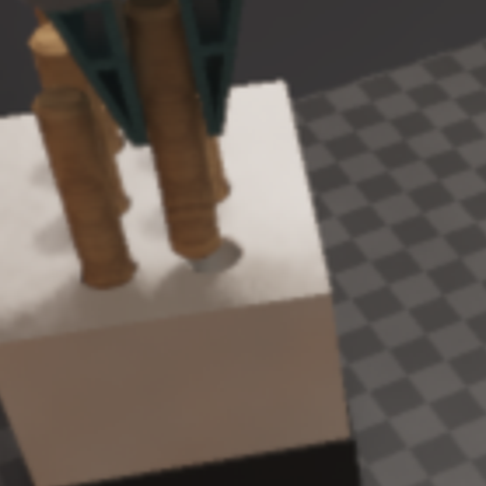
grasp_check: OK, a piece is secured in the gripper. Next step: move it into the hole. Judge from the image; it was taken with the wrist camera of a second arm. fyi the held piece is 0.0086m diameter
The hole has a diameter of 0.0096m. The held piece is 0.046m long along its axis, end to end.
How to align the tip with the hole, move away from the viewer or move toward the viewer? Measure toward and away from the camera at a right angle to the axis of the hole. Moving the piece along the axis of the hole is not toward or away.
away
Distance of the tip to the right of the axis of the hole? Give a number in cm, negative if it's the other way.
-0.3
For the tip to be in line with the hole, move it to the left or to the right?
right
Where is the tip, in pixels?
(196, 248)
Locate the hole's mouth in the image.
(213, 253)
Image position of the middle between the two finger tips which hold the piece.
(174, 111)
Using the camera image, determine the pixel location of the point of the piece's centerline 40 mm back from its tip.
(158, 34)
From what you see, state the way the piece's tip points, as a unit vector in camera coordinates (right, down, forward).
[-0.03, 0.66, 0.75]
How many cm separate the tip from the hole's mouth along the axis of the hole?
0.4 cm
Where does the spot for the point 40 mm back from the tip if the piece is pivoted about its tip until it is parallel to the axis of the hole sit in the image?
(149, 37)
